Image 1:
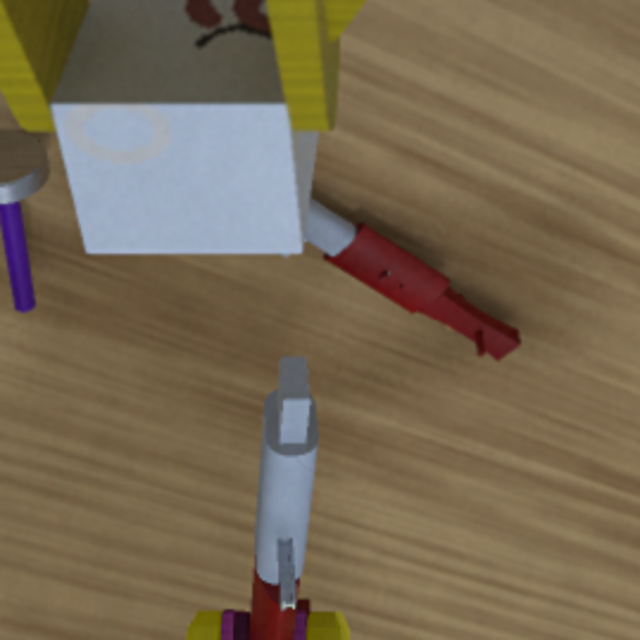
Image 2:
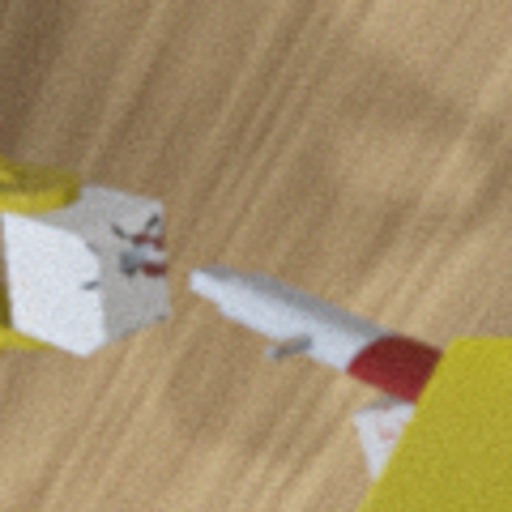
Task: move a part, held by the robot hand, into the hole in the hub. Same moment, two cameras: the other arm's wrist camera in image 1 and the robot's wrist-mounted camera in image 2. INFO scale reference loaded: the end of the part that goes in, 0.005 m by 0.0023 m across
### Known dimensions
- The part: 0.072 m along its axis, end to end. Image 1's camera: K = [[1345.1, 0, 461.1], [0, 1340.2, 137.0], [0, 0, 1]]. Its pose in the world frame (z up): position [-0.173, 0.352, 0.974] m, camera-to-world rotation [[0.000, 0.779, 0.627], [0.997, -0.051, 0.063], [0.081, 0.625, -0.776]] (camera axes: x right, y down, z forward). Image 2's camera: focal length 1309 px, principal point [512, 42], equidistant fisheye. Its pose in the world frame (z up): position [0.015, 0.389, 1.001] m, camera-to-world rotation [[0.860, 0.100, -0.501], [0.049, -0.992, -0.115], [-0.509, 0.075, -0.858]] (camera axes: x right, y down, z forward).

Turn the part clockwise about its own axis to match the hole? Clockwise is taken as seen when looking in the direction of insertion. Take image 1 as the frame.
no

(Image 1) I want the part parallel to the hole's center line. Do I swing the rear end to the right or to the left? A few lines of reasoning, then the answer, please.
Tip at [295, 377]
30 mm back along its center line: [276, 578]
If it were straight, that would be at [318, 577]
The difference has a component of 42.2 px to the left
At about 10.18 px/mm, that's 42.2 / 10.18 = 4.1 mm
Its rear end leans asin(4.1 / 30) = 8° that way, so its tip points to the right
Final answer: right

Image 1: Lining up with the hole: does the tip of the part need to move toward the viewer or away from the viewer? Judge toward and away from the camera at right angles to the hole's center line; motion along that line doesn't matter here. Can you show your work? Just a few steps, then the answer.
Image 1: tip at [295, 377], hole at [251, 198]
Image 2: tip at [206, 275], hole at [135, 257]
Let g be the gap along the axis, d the offset away from image 1's camera, and s the offset to the right in image 1
s ≈ 1.7 mm
In image 1 it looks 15.8 mm out along the axis: 0.76 g - 0.65 d + 0.01 s = 15.8
In image 2 it looks 8.4 mm out along the axis: 0.71 g + 0.67 d - 0.2 s = 8.4
Solving: g = 16.7 mm, d = -4.7 mm
Final answer: away

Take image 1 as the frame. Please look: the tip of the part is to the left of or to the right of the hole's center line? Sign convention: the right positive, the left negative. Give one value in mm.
1.7
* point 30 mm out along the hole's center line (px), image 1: [282, 436]
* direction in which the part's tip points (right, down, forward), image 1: [0.14, -0.78, -0.61]
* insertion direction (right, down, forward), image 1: [0.00, -0.78, -0.63]
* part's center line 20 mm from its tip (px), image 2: [341, 338]
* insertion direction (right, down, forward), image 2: [-0.86, -0.10, 0.50]
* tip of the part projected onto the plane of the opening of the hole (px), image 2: [108, 246]
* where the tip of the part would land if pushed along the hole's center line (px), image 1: [278, 234]
